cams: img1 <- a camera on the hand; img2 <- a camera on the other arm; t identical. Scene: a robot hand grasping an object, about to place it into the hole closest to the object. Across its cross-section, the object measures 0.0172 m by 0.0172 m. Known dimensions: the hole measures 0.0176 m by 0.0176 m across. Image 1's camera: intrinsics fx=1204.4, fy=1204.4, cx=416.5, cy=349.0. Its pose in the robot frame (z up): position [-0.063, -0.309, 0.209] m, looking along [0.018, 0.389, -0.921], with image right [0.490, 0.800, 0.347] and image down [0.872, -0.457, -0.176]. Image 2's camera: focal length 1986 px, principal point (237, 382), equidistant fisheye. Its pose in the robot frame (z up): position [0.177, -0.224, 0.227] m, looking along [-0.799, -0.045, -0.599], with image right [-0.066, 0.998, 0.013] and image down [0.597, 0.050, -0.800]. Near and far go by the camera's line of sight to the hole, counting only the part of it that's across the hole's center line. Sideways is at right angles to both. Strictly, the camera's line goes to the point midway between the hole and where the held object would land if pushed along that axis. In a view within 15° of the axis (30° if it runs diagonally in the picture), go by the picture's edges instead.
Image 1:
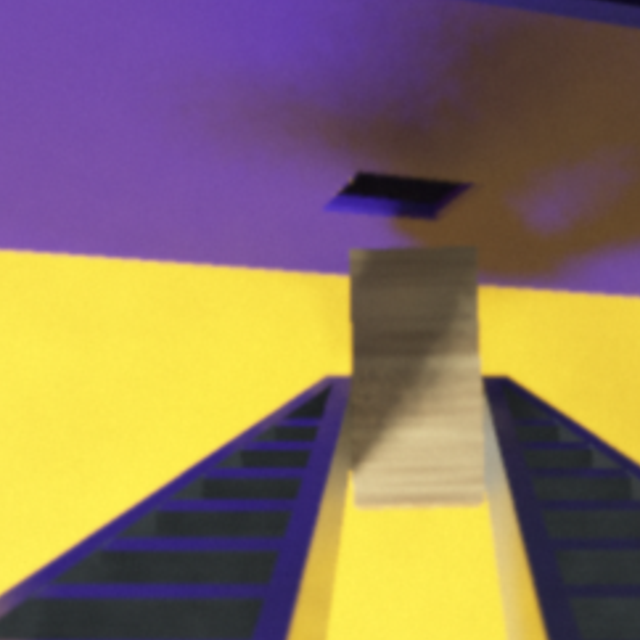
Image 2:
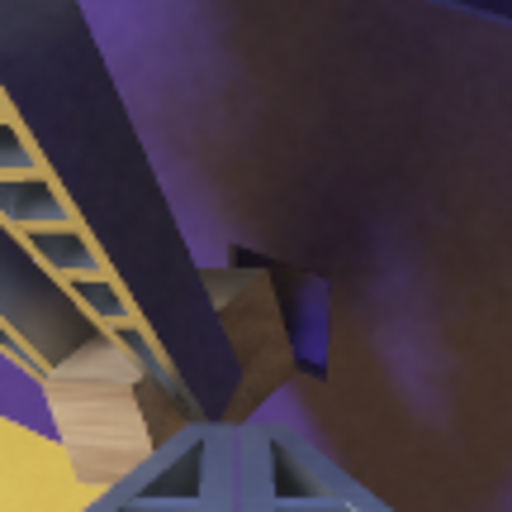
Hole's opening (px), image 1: (401, 197)
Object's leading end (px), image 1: (412, 262)
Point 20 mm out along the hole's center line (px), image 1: (402, 331)
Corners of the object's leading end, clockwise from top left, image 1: (348, 248), (476, 245), (471, 275), (355, 277)
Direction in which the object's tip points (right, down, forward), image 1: [-0.03, -0.99, 0.17]
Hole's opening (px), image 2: (277, 311)
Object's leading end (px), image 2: (237, 318)
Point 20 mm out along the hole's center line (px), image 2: (204, 374)
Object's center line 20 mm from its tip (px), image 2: (161, 385)
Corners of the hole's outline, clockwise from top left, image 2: (232, 246), (326, 283), (322, 376), (230, 338)
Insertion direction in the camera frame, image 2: [0.56, -0.49, 0.66]
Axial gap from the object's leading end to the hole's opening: 11.1 mm
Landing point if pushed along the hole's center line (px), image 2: (277, 285)
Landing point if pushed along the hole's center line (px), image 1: (411, 187)

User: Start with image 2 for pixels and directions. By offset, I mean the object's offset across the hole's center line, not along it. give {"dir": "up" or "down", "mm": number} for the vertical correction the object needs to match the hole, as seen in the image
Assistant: {"dir": "down", "mm": 3.2}

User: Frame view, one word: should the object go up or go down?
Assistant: down

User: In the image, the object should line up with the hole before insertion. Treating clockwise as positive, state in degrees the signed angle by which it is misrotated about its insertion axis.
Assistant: -20.3°

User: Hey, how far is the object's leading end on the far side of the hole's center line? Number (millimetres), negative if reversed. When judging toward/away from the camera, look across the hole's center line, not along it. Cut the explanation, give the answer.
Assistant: -3.8

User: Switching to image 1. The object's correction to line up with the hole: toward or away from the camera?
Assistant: Away

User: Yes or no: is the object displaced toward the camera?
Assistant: Yes

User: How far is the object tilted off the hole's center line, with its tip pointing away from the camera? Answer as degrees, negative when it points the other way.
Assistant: -0.8
